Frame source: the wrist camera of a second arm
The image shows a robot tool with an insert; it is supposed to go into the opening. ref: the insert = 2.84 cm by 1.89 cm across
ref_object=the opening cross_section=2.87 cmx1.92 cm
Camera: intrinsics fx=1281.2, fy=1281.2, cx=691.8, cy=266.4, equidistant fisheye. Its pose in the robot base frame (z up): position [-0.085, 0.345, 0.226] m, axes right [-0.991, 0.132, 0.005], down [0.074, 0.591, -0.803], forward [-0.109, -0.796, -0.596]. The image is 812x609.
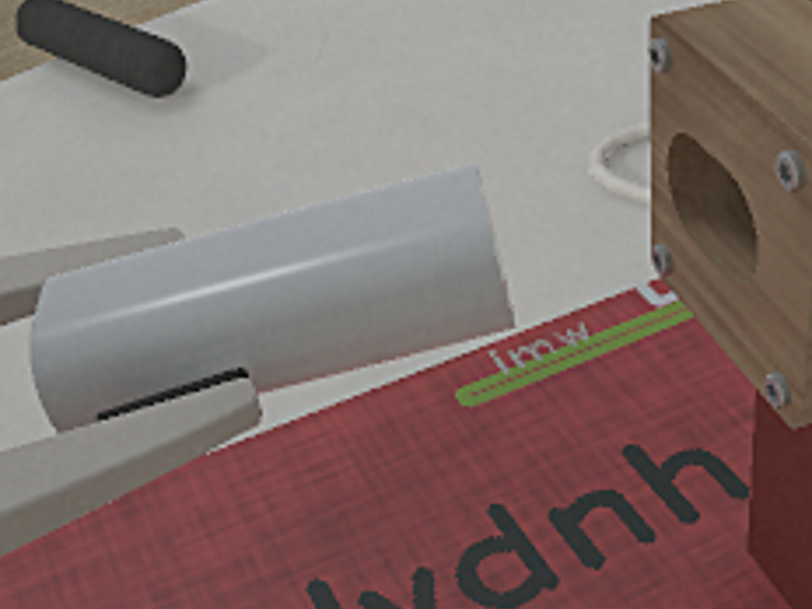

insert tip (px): [495, 243]
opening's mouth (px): [710, 208]
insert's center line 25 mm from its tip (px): [326, 287]
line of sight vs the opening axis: 66°
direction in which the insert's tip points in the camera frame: [0.96, -0.25, 0.12]
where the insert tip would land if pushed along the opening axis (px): [710, 180]
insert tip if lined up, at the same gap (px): [498, 271]
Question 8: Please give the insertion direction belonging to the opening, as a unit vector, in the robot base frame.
[-0.93, -0.36, 0.00]
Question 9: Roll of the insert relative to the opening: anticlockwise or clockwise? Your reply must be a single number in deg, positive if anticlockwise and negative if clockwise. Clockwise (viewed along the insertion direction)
+3
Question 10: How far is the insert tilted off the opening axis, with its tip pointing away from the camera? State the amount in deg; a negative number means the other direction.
-16
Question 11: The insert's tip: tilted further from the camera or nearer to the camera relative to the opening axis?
nearer
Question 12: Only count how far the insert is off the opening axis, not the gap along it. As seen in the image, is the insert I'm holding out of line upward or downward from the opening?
upward
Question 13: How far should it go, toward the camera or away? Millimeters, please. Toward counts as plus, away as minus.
-3 mm
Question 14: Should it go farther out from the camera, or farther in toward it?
Farther out from the camera, 3 mm.
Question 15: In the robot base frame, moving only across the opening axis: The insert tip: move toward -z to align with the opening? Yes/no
yes
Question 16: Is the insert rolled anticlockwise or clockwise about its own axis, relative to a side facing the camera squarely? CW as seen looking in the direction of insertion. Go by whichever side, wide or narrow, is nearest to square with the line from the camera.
clockwise
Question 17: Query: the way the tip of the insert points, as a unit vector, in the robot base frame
[-0.98, -0.12, 0.13]
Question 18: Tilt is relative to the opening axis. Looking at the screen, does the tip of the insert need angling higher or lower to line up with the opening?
Higher
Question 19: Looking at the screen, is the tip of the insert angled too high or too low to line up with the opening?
Too low
